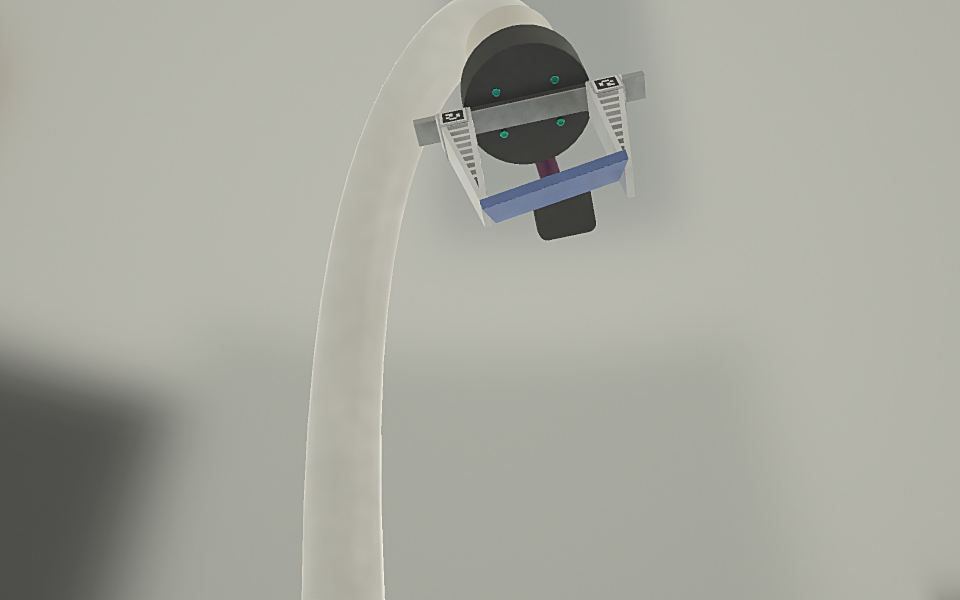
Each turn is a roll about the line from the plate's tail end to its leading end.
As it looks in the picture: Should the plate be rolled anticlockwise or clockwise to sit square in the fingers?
clockwise
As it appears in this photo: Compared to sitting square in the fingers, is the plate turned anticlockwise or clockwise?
anticlockwise
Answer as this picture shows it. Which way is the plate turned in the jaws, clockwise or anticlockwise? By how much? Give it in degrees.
7° anticlockwise
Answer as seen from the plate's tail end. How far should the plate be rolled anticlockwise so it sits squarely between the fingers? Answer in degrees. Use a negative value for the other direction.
7
